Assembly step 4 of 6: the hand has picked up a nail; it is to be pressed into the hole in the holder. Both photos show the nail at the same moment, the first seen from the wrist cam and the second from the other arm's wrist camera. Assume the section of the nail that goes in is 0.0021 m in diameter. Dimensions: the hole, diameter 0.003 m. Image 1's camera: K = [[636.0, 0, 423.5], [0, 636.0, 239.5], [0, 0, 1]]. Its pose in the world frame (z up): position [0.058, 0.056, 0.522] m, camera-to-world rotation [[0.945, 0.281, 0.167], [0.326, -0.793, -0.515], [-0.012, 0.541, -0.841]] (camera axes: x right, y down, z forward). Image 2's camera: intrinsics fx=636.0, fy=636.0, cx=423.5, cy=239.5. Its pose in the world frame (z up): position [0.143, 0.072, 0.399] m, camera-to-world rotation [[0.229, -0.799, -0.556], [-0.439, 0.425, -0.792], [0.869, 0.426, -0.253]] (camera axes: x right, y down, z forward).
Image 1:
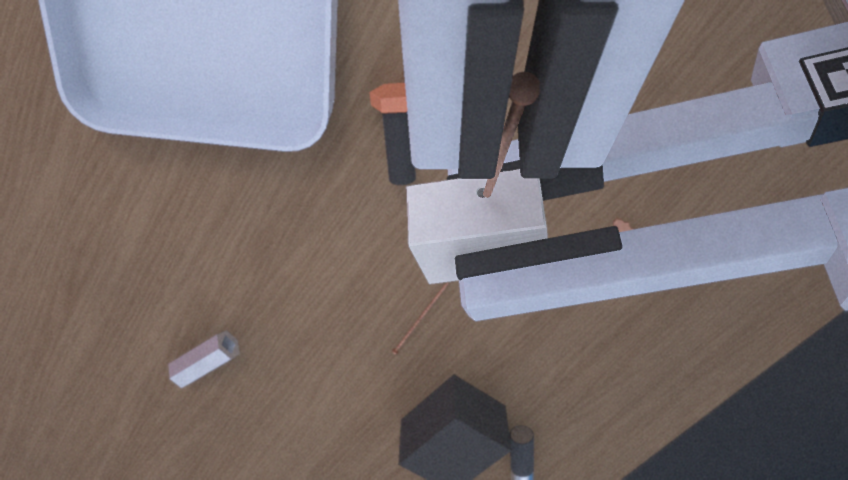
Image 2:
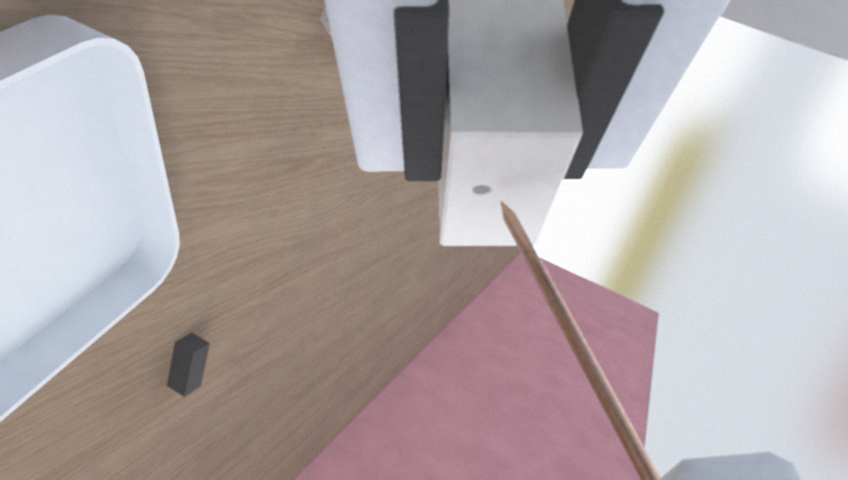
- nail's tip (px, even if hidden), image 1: (486, 196)
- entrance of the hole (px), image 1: (482, 192)
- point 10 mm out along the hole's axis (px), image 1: (477, 171)
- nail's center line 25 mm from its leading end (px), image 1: (495, 170)
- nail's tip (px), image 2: (501, 201)
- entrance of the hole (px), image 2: (481, 190)
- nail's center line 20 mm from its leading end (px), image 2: (560, 310)
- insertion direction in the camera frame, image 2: [-0.01, -0.90, 0.44]
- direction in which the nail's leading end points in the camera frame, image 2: [-0.33, -0.76, 0.55]
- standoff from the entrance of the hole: 2.4 mm
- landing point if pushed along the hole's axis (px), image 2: (500, 187)
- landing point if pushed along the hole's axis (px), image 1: (487, 201)
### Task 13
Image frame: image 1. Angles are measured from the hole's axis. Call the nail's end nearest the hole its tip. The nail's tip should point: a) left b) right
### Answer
b
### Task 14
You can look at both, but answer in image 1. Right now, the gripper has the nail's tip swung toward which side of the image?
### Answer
Left
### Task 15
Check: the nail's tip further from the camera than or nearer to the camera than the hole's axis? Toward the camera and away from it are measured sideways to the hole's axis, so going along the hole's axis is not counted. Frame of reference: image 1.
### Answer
nearer
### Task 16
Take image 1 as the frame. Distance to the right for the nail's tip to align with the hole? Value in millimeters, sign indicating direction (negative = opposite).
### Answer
-0.6
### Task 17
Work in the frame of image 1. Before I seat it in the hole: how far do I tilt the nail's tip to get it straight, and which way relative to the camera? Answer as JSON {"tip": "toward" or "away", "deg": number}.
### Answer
{"tip": "toward", "deg": 19.6}
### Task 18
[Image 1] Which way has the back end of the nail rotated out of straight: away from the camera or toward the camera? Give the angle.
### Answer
Toward the camera, 19.6°
